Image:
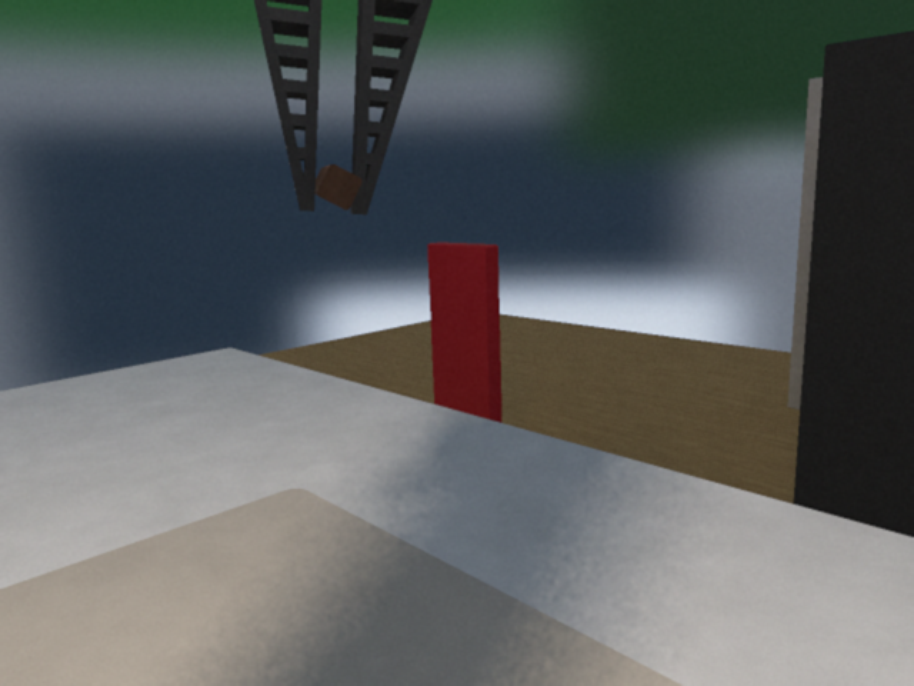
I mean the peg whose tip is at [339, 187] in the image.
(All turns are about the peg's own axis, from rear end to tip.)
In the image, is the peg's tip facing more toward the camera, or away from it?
toward
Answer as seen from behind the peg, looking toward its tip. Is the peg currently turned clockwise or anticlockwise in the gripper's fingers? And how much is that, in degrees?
23° anticlockwise
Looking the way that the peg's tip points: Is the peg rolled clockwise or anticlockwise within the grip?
anticlockwise
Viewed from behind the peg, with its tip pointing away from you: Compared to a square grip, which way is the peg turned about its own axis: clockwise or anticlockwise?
anticlockwise
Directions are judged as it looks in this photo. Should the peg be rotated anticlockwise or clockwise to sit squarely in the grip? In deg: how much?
23° anticlockwise
